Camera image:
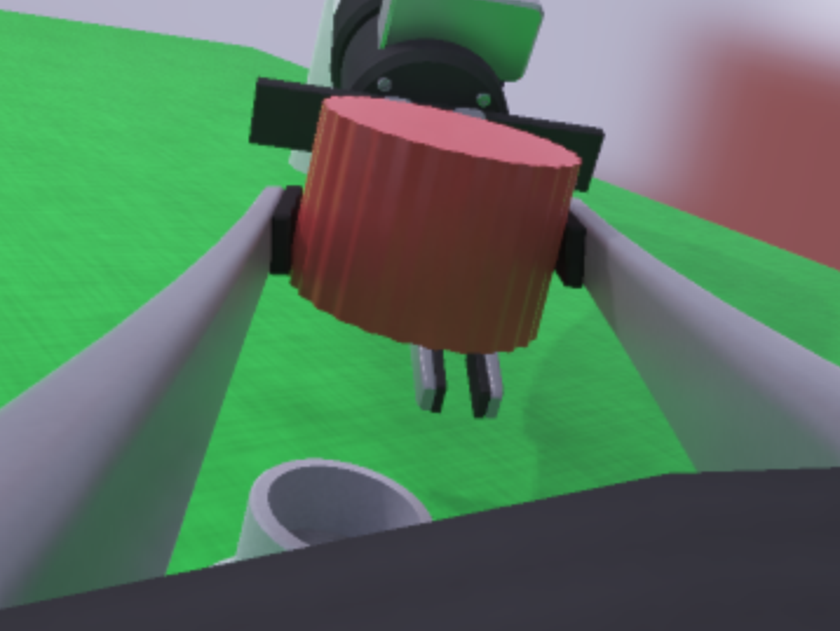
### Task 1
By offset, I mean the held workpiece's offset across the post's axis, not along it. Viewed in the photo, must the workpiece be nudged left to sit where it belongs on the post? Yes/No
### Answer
Yes

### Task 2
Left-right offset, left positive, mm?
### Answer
-2.0 mm

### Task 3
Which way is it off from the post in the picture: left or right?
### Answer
Right
